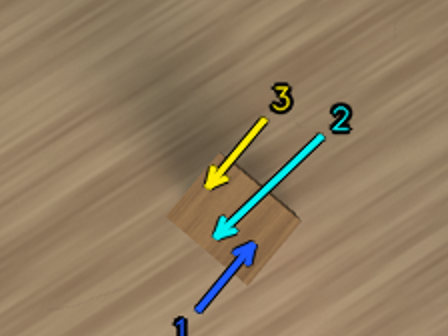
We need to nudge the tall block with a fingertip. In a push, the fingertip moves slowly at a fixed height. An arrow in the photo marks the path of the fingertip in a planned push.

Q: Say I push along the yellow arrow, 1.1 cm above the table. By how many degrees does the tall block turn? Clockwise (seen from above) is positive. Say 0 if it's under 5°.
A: -40
